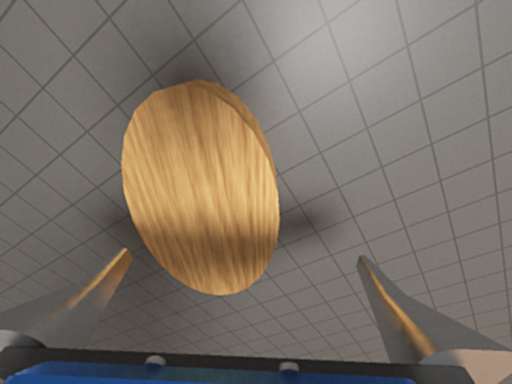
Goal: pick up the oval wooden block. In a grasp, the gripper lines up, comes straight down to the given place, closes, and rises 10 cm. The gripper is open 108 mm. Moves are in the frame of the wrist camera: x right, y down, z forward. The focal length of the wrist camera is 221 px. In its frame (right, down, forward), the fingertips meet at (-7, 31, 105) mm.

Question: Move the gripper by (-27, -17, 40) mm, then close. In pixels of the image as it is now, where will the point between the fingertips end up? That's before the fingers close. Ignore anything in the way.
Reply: (205, 213)

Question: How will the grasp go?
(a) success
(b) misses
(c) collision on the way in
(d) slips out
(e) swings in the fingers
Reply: a
